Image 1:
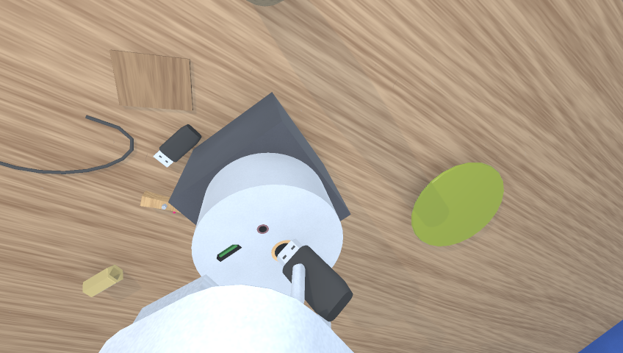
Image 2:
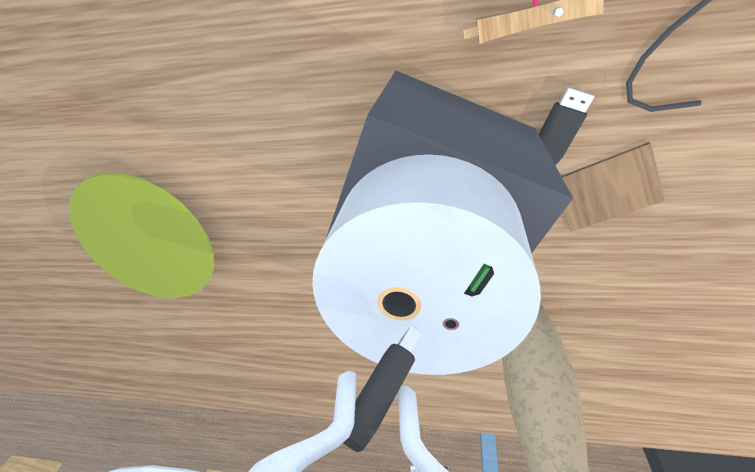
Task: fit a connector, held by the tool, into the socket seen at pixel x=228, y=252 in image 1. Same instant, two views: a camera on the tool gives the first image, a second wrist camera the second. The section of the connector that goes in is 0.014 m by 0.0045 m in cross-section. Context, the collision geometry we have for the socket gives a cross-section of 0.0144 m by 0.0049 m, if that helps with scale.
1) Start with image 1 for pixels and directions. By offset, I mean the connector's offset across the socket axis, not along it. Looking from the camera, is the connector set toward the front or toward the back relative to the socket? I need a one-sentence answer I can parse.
It is set toward the front.
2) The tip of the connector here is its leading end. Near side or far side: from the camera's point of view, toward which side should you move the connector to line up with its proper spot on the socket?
Far side
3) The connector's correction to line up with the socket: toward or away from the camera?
Away
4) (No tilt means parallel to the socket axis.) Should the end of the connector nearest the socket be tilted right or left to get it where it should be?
right
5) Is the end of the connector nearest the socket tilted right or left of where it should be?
left
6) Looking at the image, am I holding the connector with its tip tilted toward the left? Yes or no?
Yes
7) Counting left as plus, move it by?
29.6 mm
